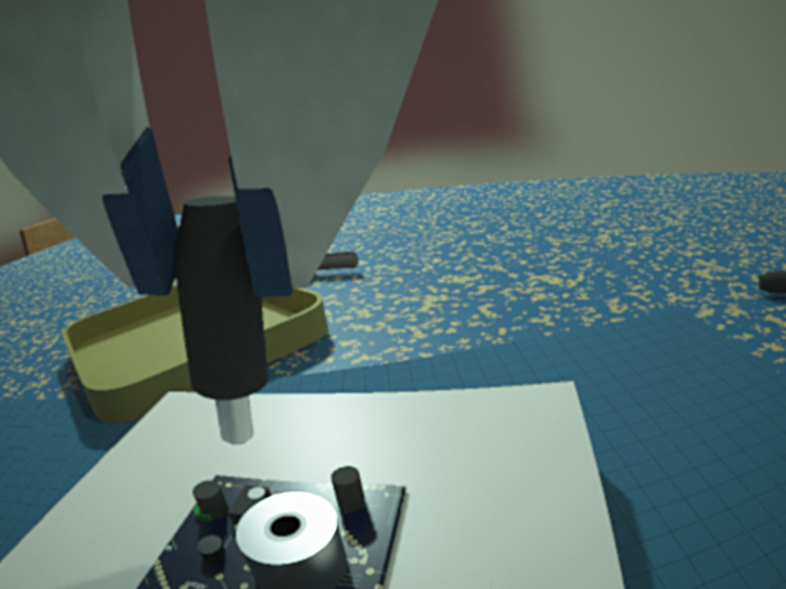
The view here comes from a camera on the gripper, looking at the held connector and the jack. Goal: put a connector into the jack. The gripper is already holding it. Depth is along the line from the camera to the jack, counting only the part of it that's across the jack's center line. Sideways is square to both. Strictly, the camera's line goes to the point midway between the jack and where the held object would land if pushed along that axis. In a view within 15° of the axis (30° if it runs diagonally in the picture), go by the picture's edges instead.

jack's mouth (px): [285, 526]
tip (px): [237, 438]
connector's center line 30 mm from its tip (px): [216, 259]
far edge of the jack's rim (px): [281, 516]
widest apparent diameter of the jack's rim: 33 px
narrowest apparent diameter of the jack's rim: 22 px
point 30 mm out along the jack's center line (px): [240, 389]
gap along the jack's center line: 21.7 mm
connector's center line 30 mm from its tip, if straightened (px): [186, 260]
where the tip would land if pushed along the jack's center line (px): [271, 530]
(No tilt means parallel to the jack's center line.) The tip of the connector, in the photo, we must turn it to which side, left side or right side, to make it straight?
right
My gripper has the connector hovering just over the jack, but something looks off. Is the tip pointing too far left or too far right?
Too far left.
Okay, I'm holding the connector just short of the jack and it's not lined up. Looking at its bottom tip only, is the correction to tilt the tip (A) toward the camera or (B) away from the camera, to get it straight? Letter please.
A
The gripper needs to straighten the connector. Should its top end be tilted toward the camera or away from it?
away
